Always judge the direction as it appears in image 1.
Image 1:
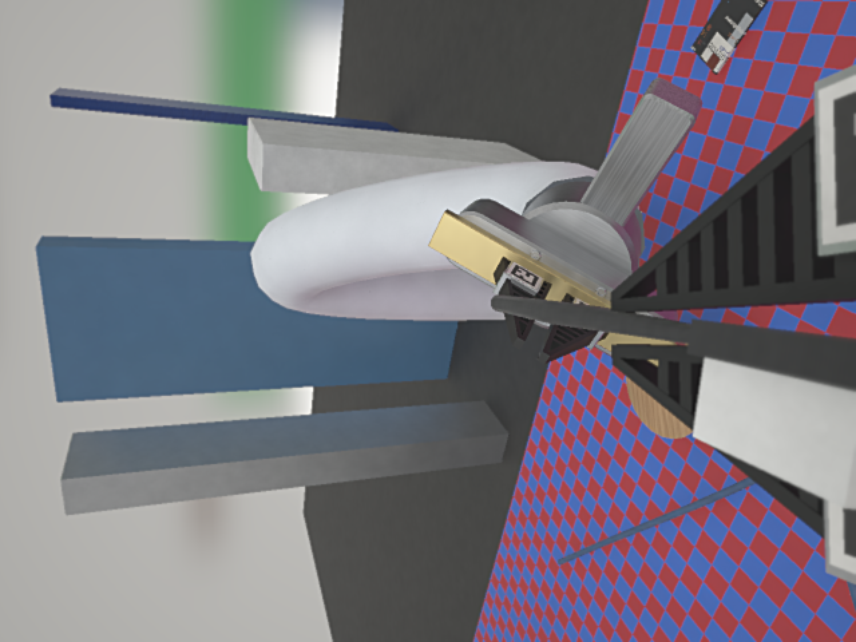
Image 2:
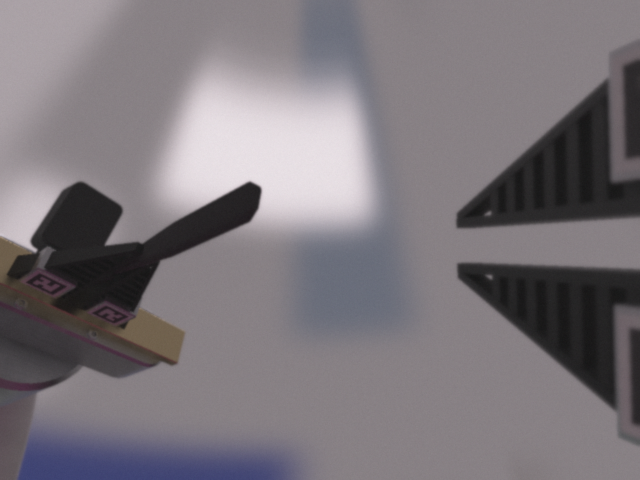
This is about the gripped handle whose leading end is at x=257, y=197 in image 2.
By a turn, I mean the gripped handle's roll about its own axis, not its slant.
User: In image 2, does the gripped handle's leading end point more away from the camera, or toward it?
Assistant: toward
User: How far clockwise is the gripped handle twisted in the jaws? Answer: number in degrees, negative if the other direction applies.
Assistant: 7.4
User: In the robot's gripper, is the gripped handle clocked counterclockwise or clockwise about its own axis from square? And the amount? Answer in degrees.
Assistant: 7.4° clockwise
